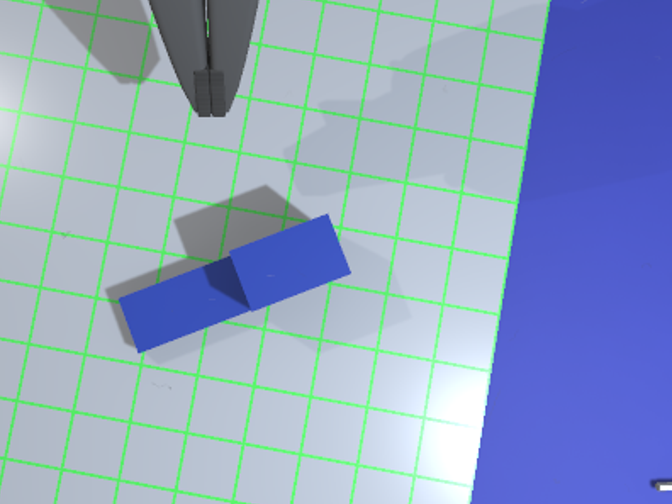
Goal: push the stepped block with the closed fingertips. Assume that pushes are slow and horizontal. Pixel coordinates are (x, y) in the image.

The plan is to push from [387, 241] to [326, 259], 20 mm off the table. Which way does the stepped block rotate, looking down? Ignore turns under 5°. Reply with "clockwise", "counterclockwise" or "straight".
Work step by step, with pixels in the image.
In the image, it goes mostly left.
The center of mass is at [259, 275].
The push's line passes through the center of mass.
Pushing left, through the center of mass, slides it with almost no turn.
Answer: straight
